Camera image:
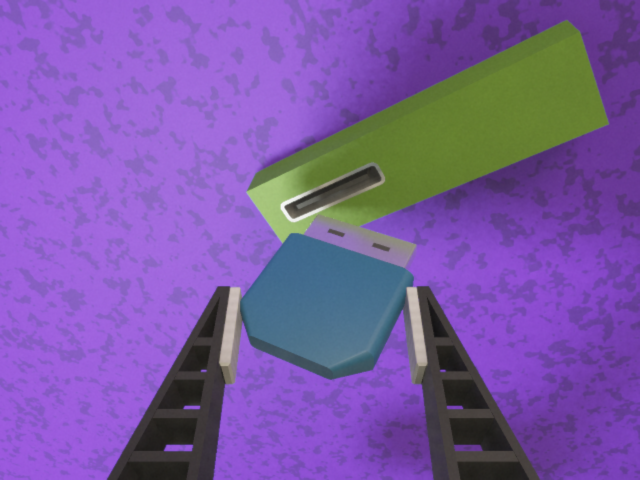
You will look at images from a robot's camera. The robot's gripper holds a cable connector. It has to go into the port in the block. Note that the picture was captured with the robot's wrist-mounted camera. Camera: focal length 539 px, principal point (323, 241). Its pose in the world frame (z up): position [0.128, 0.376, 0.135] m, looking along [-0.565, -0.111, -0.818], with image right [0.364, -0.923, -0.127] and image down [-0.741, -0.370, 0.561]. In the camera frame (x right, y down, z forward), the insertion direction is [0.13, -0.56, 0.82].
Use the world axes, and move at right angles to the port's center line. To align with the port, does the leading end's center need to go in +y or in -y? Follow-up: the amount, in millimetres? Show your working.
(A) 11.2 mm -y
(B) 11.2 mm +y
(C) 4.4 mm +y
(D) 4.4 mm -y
Move right ≈ -10.5 mm, along [0.25, -0.97, 0.00]
Move away from the camera ≈ -4.1 mm, along [-0.97, -0.25, 0.00]
y: -10.5 × -0.97 + -4.1 × -0.25 = 11.2 mm
=> B

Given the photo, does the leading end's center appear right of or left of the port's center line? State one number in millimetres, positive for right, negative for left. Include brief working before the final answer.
Leading end at (365, 234), port at (331, 193)
Gap along the axis ≈ 10.1 mm
Pushed straight in, it lands at (368, 213)
Its miss has a component of 39.5 px right
Scale that way ≈ 3.78 px/mm
Offset = 39.5 / 3.78 = 10.4 mm
=> +10.4

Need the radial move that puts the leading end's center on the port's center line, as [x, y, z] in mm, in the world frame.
[1.3, 11.2, 0.0]

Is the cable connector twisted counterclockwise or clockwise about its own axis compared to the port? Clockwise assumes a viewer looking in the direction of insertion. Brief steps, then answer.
Across its leading end, its midline runs from (317, 219) to (416, 250)
Matched to the port, that would run from (325, 239) to (411, 227)
So it's rolled about 31° clockwise
=> clockwise

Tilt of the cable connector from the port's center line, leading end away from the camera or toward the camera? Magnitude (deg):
15 degrees toward

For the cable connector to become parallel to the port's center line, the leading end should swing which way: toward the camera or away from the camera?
away

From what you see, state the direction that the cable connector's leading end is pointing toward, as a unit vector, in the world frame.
[0.31, -0.24, -0.92]

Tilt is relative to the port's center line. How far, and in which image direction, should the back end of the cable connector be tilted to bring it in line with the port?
18° to the right

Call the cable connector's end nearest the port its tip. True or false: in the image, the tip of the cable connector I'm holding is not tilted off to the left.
True

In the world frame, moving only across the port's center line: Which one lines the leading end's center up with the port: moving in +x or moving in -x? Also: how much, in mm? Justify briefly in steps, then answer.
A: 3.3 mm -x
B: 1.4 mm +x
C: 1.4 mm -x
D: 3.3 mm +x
Move right ≈ -10.5 mm, along [0.25, -0.97, 0.00]
Move away from the camera ≈ -4.1 mm, along [-0.97, -0.25, 0.00]
x: -10.5 × 0.25 + -4.1 × -0.97 = 1.4 mm
=> B

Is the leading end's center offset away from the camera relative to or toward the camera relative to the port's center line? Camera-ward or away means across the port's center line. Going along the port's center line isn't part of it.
away

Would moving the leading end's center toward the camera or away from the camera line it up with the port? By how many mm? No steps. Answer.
4.1 mm toward
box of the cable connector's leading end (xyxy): [317, 212, 417, 256]
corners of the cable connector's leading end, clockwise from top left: (317, 212), (417, 244), (416, 256), (318, 224)
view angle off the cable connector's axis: 50 degrees
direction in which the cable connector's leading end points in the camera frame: [0.45, -0.66, 0.60]
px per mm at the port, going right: 3.8
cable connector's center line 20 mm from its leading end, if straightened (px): (360, 283)
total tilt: 23 degrees
